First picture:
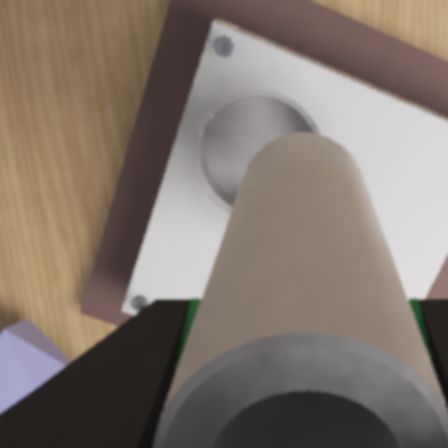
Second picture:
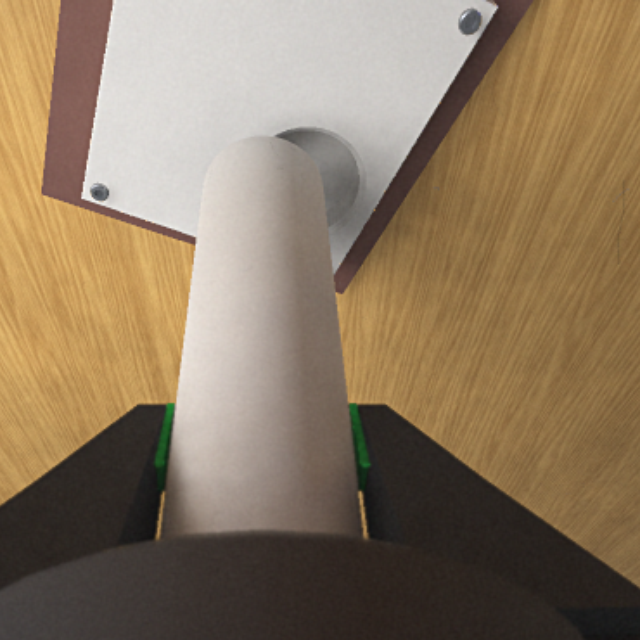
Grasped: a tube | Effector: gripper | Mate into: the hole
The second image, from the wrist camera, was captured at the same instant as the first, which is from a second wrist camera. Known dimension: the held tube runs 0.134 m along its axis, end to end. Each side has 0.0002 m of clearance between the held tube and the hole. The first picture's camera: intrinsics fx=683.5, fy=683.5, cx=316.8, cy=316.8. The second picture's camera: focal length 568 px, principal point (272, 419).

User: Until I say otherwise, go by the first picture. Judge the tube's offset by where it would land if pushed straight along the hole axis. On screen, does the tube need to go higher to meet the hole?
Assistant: Yes
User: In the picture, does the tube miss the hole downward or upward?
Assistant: It misses downward in the picture.
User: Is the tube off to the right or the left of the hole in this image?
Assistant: The right
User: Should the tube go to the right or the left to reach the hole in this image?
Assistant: The left
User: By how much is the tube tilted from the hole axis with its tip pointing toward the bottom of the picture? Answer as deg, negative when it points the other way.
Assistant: -0.1
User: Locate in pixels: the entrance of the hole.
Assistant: (259, 158)
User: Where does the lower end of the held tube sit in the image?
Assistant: (303, 196)
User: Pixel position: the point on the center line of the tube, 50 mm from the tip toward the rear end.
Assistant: (304, 251)
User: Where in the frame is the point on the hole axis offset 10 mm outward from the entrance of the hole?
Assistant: (257, 164)
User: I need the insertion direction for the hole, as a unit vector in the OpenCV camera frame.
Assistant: [-0.02, -0.41, 0.91]
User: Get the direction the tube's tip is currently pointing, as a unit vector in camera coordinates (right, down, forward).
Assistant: [-0.02, -0.42, 0.91]
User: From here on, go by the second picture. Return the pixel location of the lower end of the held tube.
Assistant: (263, 196)
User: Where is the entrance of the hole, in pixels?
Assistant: (304, 189)
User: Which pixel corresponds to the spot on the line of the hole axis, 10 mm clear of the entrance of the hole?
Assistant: (306, 205)
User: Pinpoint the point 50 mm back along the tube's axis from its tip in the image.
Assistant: (262, 301)
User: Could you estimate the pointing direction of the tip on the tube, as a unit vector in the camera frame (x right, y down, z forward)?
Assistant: [-0.01, -0.79, 0.61]
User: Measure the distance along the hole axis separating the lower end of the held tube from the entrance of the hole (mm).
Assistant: 18 mm
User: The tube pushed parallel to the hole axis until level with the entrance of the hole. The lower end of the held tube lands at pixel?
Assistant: (263, 166)
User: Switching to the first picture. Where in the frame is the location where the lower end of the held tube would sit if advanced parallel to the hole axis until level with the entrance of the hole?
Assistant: (303, 182)
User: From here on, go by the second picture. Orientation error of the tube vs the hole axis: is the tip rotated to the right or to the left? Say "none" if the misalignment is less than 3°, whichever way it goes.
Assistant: none
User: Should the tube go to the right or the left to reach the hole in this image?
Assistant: The right
